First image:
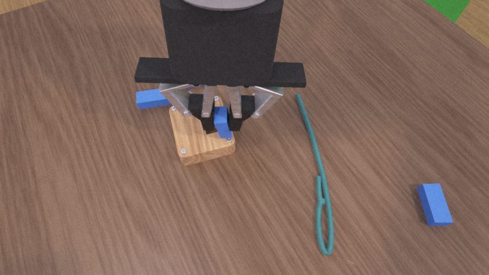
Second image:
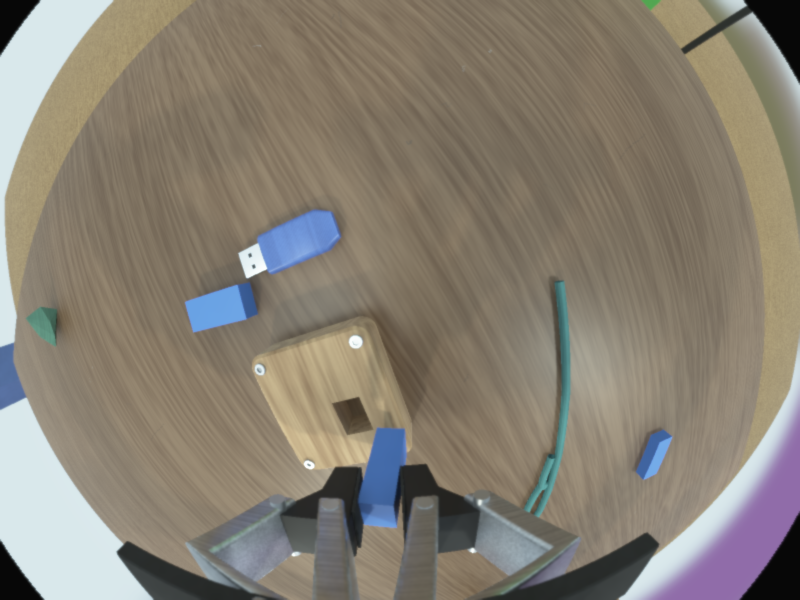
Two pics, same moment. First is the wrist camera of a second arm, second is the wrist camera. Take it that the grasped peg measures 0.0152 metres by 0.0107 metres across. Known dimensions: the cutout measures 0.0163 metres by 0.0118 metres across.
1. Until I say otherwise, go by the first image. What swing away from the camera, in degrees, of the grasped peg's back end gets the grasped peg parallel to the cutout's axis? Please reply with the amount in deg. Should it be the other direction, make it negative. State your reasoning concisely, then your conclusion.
If it were straight, the grasped peg would be seen about 32° from end-on
It's seen about 24° from end-on
Its back end leans 32 - 24 = 8° closer to the camera, so its tip points farther from the camera
Final answer: 8

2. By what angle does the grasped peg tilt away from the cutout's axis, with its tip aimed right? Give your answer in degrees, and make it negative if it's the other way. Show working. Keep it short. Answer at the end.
Tip at (226, 130)
30 mm back along its center line: (221, 116)
If it were straight, that would be at (224, 111)
The difference has a component of 3.9 px left
At about 1.19 px/mm, that's 3.9 / 1.19 = 3.3 mm
Its back end leans asin(3.3 / 30) = 6° that way, so its tip points right
Final answer: 6

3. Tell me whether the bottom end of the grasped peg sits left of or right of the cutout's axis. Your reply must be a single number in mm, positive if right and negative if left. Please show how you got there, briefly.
Tip at (226, 130), cutout at (210, 126)
Gap along the axis ≈ 5.5 mm
Pushed straight in, it lands at (226, 133)
Its miss has a component of 15.0 px right
Scale that way ≈ 1.05 px/mm
Offset = 15.0 / 1.05 = 14.3 mm
Final answer: 14.3

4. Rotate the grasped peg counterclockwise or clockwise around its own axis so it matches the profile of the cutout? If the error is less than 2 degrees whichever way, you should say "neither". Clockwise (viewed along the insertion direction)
Counterclockwise

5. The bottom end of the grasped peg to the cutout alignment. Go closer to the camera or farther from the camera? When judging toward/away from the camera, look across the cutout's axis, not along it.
Farther

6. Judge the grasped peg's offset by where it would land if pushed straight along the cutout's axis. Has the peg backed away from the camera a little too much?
No
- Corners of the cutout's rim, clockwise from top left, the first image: (202, 120), (214, 117), (218, 131), (206, 134)
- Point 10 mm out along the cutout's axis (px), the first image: (209, 120)
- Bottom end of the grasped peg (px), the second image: (392, 441)
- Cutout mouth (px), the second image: (352, 416)
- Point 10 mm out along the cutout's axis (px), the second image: (348, 430)
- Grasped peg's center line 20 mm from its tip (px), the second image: (384, 481)
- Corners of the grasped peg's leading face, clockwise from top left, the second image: (376, 427), (405, 428), (406, 454), (380, 453)
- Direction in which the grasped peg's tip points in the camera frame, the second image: [0.13, -0.31, 0.94]
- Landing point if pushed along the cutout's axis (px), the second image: (392, 433)
